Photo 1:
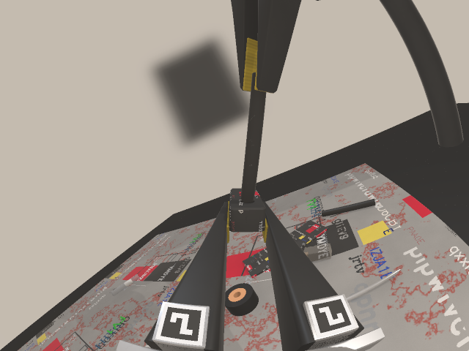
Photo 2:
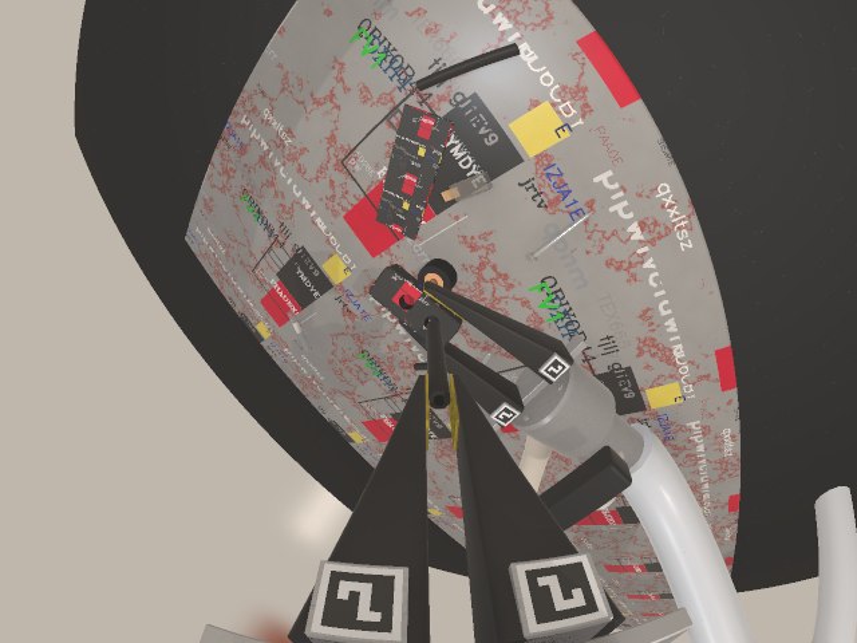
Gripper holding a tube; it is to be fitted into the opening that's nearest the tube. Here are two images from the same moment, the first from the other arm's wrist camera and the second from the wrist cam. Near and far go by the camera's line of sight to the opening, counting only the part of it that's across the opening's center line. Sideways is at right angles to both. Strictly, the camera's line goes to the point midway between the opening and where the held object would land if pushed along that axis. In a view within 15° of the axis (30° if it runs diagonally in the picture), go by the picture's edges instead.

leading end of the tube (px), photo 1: (247, 199)
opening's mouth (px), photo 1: (247, 201)
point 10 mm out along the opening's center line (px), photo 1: (247, 186)
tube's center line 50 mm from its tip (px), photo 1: (255, 123)
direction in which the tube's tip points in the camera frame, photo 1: [-0.08, 0.94, 0.34]
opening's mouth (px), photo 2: (432, 323)
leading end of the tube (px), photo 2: (433, 327)
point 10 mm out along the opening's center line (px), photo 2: (428, 328)
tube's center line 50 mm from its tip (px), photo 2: (436, 365)
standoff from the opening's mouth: 2.1 mm
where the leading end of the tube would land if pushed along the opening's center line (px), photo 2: (434, 326)
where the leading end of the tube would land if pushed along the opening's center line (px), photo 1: (247, 202)
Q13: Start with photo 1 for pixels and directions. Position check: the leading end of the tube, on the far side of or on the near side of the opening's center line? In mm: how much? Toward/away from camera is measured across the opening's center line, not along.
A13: near side, 2.3 mm
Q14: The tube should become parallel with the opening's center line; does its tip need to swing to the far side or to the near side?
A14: near side
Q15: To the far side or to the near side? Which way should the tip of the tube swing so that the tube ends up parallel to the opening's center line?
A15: near side
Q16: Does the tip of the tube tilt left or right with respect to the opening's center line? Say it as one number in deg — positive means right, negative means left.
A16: -5
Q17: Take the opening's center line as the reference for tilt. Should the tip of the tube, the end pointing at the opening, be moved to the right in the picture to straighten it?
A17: Yes
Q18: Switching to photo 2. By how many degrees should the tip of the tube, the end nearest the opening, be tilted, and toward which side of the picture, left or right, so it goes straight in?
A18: 12° to the right
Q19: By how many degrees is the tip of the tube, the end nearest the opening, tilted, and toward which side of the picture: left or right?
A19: 12° to the left
